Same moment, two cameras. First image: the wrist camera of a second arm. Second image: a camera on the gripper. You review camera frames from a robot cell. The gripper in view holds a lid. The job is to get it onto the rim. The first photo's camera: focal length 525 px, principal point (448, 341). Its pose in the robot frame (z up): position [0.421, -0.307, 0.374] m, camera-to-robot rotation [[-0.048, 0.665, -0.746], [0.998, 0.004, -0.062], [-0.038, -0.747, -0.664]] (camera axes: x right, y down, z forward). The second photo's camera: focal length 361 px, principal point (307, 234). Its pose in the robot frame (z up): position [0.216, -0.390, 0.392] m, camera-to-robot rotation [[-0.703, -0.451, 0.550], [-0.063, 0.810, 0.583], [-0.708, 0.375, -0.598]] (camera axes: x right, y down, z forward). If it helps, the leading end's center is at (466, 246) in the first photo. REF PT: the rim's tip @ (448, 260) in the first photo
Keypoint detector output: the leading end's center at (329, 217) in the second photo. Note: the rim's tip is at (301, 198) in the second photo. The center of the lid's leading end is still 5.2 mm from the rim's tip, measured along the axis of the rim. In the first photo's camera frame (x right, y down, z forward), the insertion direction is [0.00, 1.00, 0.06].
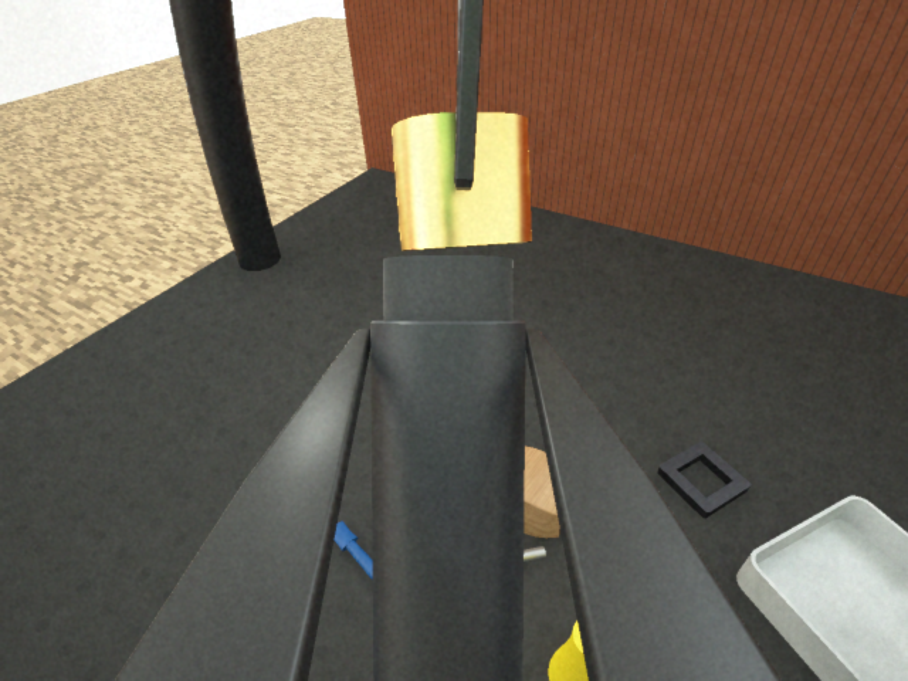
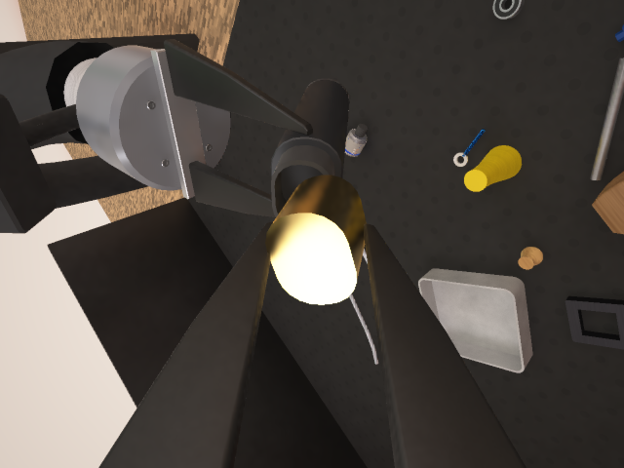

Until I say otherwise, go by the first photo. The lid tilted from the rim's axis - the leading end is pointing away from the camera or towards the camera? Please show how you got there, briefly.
Leading end at (466, 246)
10 mm back along its center line: (464, 209)
If it were straight, that would be at (466, 210)
The difference has a component of 0.9 px towards the camera
At about 0.7 px/mm, that's 0.9 / 0.7 = 1.3 mm
Its tail end leans asin(1.3 / 10) = 7° that way, so its leading end points away from the camera
So: away
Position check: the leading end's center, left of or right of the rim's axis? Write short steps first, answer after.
Leading end at (466, 246), rim at (448, 260)
Gap along the axis ≈ 5.2 mm
Pushed straight on, it lands at (466, 264)
Its miss has a component of 18.5 px right
Scale that way ≈ 3.71 px/mm
Offset = 18.5 / 3.71 = 5.0 mm
So: right
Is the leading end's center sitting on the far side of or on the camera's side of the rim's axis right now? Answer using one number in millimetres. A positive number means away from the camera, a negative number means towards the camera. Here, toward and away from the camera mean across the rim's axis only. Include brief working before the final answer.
The first photo: leading end at (466, 246), rim at (448, 260)
The second photo: leading end at (329, 217), rim at (301, 198)
Let g be the gap along the axis, d the offset away from the first photo's camera, and s the offset to the right in the first photo
s ≈ 5.0 mm
In the first photo it looks 4.0 mm out along the axis: 1.0 g - 0.1 d = 4.0
In the second photo it looks 13.0 mm across the axis (right is positive): 0.98 d + 0.22 s = 13.0
Solving: g = 5.2 mm, d = 12.1 mm
So: 12.1
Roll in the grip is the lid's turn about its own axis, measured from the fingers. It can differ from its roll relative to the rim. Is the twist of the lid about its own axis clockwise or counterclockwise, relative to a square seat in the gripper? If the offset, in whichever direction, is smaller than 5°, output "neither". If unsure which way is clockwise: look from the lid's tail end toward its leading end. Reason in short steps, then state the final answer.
Across its leading end, its midline runs from (403, 250) to (525, 242)
Square in the fingers, that would run from (401, 250) to (531, 242)
So it's rolled about 17° counterclockwise
So: counterclockwise
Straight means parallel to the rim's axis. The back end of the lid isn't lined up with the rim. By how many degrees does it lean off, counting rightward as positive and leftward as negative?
-4°
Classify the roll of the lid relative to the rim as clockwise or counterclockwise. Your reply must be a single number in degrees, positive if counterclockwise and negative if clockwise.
18
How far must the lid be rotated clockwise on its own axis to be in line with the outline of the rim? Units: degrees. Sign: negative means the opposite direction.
18
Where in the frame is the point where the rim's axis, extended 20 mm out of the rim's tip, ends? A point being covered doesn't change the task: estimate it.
(448, 182)
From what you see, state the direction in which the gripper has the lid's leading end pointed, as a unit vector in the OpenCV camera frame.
[0.07, 0.98, 0.19]
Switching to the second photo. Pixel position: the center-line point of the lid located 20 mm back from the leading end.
(318, 243)
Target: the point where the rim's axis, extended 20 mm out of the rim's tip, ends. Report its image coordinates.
(294, 224)
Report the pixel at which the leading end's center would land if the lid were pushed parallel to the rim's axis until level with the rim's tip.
(330, 210)
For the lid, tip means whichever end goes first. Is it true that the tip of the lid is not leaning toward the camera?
Yes
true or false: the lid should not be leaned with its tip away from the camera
true
